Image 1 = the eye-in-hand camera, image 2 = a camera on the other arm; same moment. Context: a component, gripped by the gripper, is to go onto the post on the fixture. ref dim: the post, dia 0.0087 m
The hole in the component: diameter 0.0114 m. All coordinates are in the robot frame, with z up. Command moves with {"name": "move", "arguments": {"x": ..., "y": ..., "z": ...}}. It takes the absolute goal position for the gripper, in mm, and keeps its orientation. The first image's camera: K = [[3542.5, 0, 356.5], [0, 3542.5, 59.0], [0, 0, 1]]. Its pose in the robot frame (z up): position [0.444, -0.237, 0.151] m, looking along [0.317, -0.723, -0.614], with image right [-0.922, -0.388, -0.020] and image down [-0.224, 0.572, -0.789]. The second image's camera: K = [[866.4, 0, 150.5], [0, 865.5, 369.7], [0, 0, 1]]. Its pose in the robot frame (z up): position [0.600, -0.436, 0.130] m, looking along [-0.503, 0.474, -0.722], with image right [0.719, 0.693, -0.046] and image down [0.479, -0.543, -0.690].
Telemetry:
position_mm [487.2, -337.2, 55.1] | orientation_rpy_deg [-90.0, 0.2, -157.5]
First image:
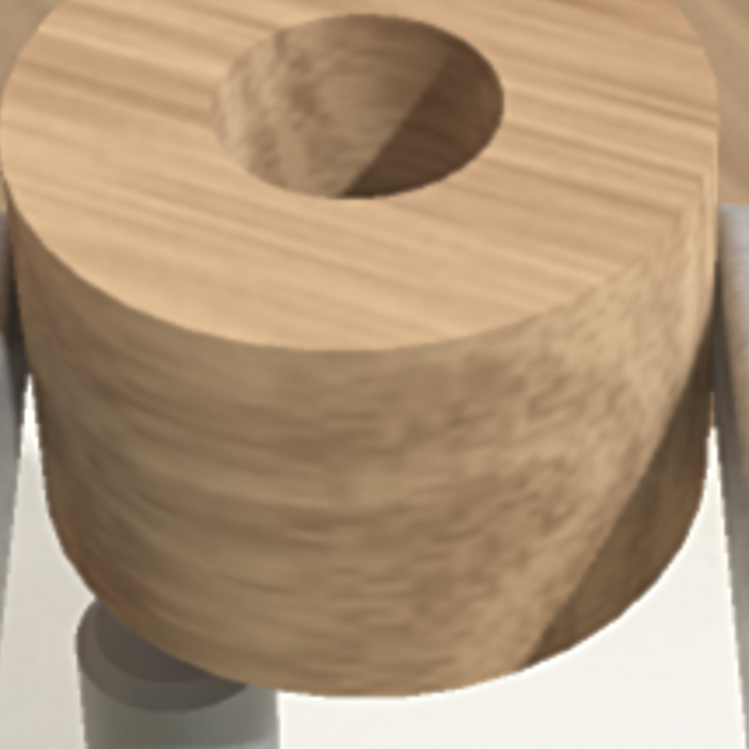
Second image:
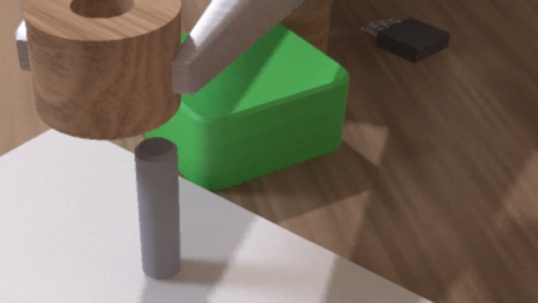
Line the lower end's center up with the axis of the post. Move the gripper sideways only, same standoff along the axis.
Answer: {"name": "move", "arguments": {"x": 494.8, "y": -332.6, "z": 55.1}}
